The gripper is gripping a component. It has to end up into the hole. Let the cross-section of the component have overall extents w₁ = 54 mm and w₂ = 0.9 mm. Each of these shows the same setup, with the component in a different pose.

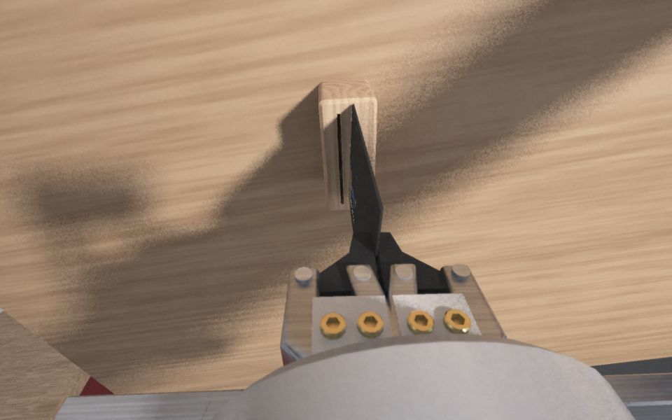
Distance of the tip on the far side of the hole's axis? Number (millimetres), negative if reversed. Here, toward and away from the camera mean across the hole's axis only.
-5
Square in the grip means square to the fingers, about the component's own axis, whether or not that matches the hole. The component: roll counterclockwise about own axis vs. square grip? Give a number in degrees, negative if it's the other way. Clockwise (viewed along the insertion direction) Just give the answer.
0
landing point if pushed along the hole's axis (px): [350, 154]
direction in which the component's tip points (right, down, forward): [-0.04, -0.59, 0.80]

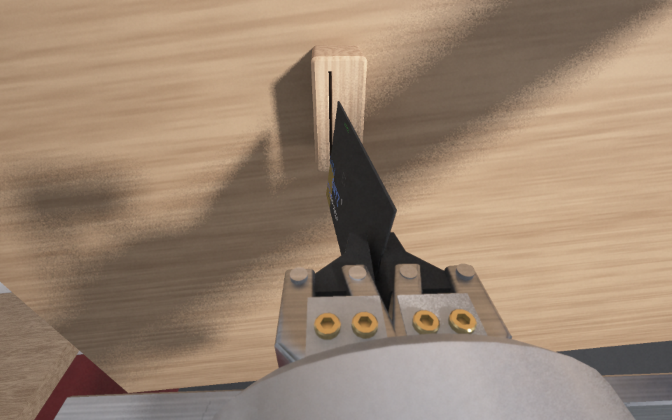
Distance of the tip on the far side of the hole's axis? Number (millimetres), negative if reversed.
7
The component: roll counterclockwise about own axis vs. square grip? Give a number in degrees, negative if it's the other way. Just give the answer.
-6
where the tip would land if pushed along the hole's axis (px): [330, 135]
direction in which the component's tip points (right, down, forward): [-0.17, -0.61, 0.78]

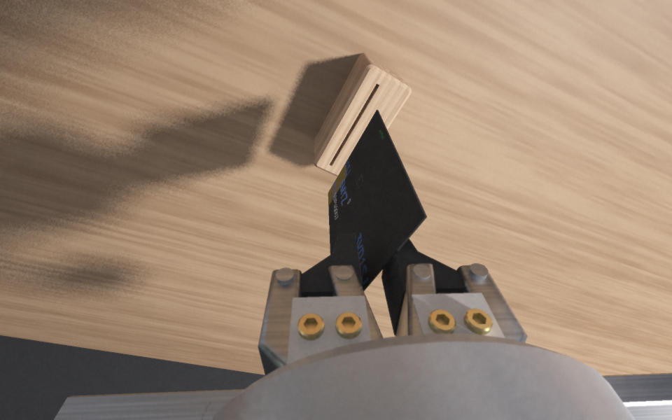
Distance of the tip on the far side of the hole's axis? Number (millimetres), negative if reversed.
6
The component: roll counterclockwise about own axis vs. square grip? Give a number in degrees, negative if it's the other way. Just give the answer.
-27
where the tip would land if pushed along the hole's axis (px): [348, 138]
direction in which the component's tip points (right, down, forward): [-0.04, -0.59, 0.80]

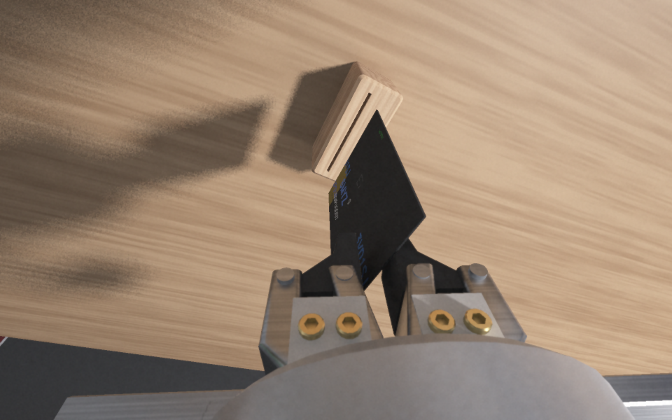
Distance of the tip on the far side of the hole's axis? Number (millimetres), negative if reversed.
0
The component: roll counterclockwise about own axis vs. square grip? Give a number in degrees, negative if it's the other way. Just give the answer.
-26
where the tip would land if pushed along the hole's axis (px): [347, 135]
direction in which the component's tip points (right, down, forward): [-0.04, -0.59, 0.80]
